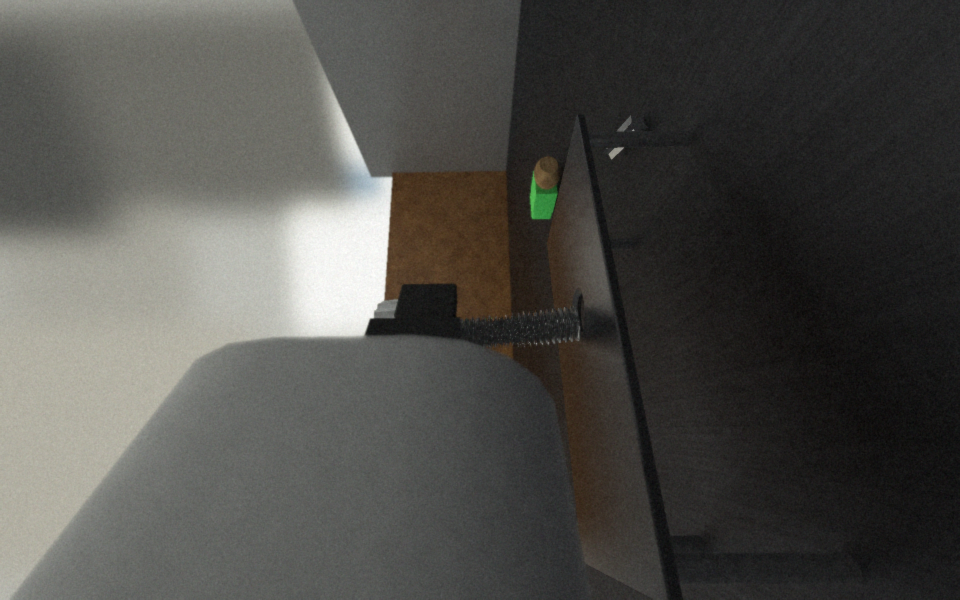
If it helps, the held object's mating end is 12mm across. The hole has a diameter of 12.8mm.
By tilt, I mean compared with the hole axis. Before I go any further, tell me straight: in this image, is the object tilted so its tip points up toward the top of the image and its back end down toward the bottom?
Yes
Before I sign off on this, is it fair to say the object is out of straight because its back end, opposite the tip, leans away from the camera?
Yes
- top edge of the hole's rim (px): (577, 293)
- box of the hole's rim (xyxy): [573, 293, 583, 332]
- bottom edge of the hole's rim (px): (578, 332)
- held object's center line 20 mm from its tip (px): (516, 329)
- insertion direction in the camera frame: [1.00, -0.01, -0.01]
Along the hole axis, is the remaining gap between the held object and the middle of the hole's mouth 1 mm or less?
yes
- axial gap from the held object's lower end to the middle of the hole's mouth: 0.8 mm
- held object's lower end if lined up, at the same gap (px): (575, 313)
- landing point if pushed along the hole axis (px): (579, 323)
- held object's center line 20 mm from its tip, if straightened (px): (515, 324)
